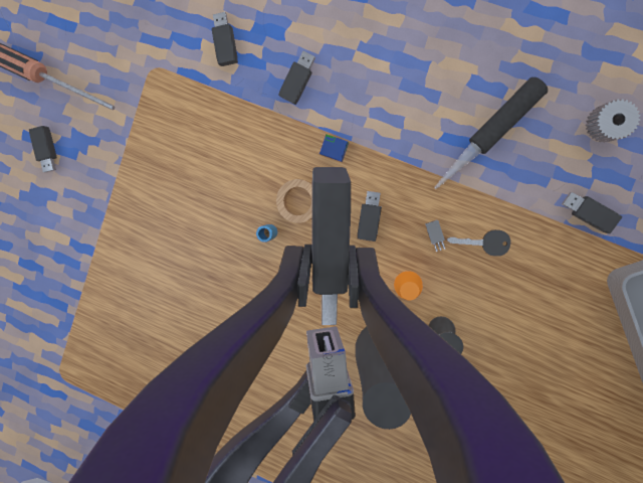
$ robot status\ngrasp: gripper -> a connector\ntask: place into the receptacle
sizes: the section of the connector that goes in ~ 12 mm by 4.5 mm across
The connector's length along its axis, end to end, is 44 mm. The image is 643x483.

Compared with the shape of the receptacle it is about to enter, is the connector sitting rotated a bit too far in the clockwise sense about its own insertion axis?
Yes
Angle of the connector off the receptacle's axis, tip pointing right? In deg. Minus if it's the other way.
-6
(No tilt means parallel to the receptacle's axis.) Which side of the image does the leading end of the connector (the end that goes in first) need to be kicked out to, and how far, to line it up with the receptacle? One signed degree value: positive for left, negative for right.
-6°
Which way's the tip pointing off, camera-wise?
Away from the camera.
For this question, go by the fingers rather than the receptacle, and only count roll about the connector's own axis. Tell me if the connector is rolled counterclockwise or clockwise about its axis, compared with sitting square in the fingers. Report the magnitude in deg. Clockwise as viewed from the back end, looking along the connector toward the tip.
Counterclockwise, 4°
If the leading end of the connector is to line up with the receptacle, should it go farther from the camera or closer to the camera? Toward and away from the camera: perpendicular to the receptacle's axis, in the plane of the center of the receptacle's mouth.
Farther
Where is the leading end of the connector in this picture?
[328, 314]
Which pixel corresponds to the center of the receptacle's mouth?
[324, 341]
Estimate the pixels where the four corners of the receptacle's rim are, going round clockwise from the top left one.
[315, 333], [329, 331], [335, 350], [319, 352]
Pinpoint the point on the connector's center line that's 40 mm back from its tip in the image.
[330, 188]
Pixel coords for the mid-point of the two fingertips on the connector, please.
[329, 254]
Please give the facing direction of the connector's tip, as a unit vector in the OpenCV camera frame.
[-0.01, 0.92, 0.40]
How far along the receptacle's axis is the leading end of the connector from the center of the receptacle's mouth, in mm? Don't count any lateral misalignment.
13 mm
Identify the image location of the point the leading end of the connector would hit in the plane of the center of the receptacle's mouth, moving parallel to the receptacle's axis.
[331, 350]
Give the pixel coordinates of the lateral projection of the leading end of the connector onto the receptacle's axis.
[321, 306]
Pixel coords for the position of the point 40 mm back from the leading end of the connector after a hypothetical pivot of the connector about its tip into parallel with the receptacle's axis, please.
[315, 185]
